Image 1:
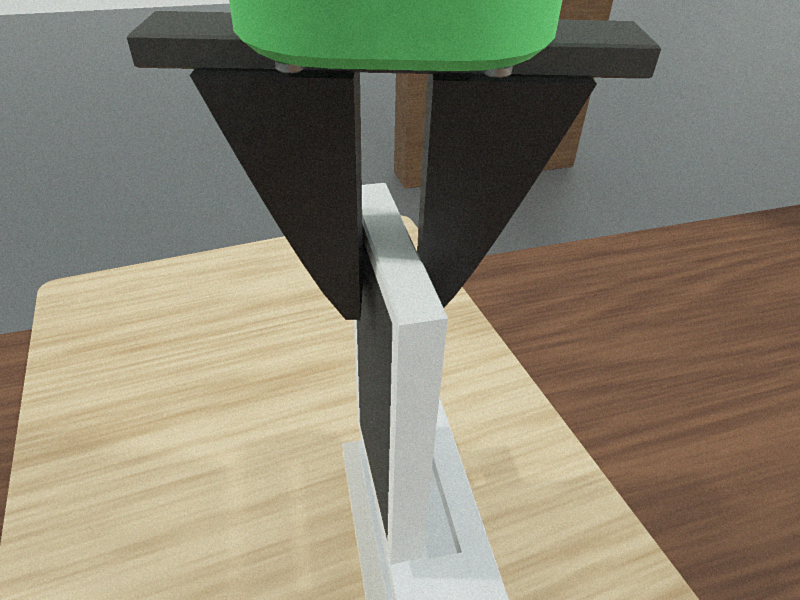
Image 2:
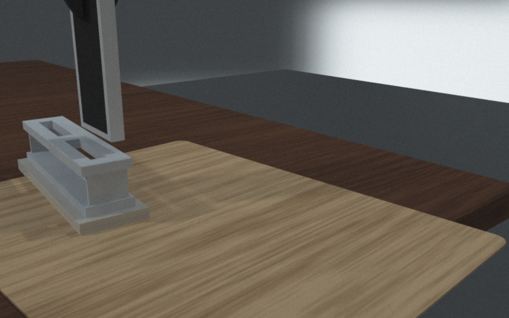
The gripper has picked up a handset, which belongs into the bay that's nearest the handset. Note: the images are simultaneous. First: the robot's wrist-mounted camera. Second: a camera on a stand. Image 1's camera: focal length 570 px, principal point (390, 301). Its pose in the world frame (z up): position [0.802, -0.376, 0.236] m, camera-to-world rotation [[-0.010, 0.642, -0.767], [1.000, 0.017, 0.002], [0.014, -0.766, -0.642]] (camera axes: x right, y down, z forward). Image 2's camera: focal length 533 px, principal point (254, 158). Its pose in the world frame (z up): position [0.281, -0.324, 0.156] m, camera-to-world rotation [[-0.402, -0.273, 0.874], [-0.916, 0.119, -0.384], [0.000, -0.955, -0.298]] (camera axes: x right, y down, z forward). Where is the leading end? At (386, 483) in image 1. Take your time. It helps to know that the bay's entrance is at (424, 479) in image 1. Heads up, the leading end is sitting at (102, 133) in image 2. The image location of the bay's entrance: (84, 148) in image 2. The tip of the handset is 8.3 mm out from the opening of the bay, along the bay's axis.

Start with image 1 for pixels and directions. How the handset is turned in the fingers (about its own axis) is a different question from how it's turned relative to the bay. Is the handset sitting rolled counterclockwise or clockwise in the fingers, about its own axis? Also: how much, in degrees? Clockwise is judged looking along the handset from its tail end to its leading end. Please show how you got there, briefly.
Across its leading end, its midline runs from (374, 485) to (398, 481)
Square in the fingers, that would run from (374, 483) to (399, 483)
So it's rolled about 14° counterclockwise
=> Counterclockwise, 14°
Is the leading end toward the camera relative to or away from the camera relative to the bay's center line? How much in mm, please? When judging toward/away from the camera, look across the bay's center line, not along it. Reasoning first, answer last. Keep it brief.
Image 1: leading end at (386, 483), bay at (424, 479)
Image 2: leading end at (102, 133), bay at (84, 148)
Let g be the gap along the axis, d the offset away from image 1's camera, and s the offset to the right in image 1
s ≈ -13.9 mm
In image 1 it looks -3.0 mm out along the axis: 0.54 g + 0.84 d + 0.05 s = -3.0
In image 2 it looks 10.3 mm out along the axis: 0.96 g - 0.27 d - 0.01 s = 10.3
Solving: g = 8.3 mm, d = -8.1 mm
=> Toward, 8.1 mm
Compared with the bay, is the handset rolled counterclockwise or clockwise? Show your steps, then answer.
Across its leading end, its midline runs from (374, 485) to (398, 481)
Matched to the bay, that would run from (374, 485) to (399, 481)
So it's rolled about 2° counterclockwise
=> Counterclockwise
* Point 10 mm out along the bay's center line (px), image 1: (426, 464)
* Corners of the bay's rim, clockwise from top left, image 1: (394, 419), (421, 415), (462, 552), (428, 558)
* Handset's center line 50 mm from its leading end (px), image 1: (388, 391)
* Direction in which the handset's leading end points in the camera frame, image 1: [-0.01, 0.77, 0.64]
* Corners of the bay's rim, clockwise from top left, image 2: (64, 140), (79, 138), (106, 156), (90, 159)
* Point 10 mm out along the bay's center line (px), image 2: (83, 135)
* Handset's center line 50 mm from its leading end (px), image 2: (96, 67)
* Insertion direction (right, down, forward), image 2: [0.00, 0.95, 0.30]
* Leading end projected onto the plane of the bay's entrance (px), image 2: (103, 143)
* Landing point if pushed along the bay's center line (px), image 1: (386, 496)
